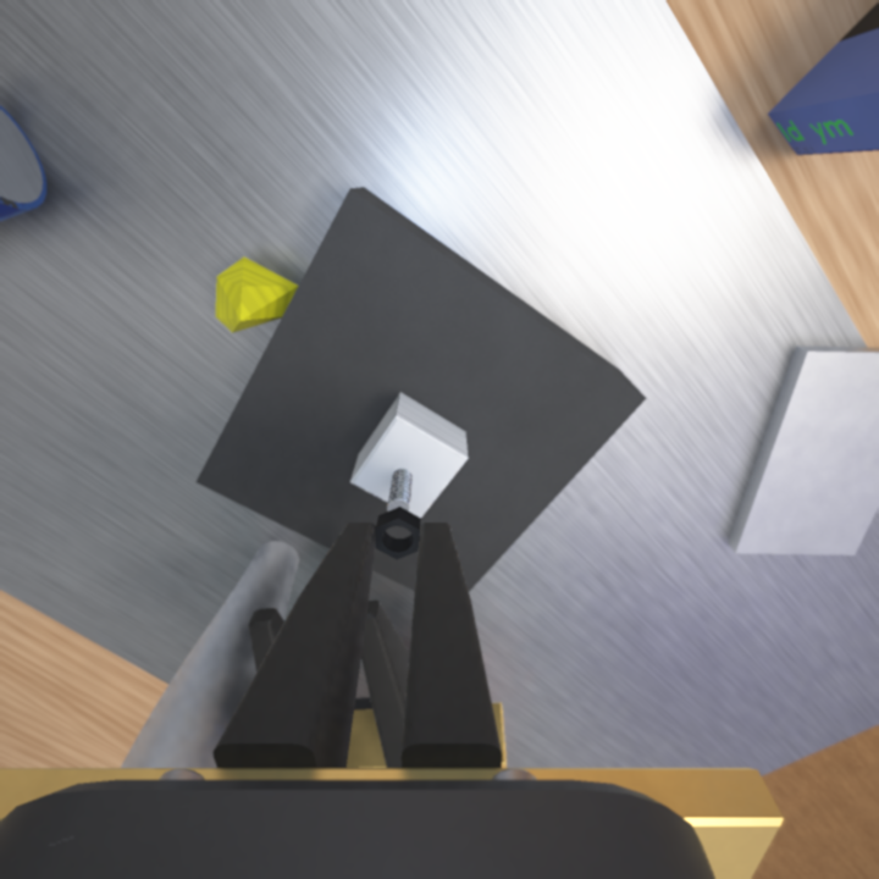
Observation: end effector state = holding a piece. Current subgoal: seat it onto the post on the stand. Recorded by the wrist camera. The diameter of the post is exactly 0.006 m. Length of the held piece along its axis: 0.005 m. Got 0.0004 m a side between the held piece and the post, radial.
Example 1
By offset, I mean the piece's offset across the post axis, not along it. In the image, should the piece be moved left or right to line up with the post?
Left
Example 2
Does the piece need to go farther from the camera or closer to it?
Farther from the camera, by 5.1 mm.
